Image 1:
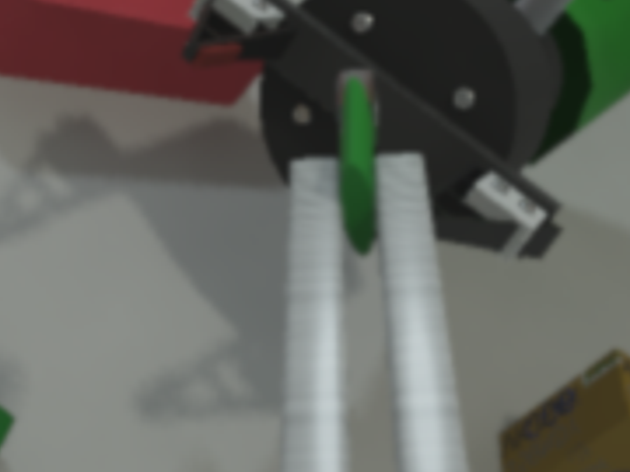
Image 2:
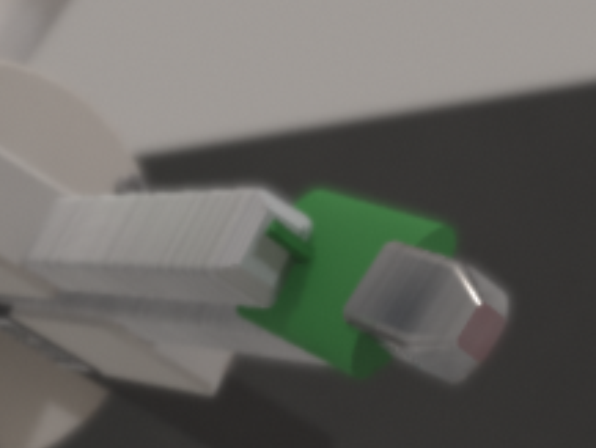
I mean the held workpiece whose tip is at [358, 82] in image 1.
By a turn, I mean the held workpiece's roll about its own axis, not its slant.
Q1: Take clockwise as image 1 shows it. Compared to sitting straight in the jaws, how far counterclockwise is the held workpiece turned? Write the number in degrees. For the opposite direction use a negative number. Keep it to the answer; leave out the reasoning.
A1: 4
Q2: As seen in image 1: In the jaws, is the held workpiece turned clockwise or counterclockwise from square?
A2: Counterclockwise
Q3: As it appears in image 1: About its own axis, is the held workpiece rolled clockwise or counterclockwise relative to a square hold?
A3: Counterclockwise
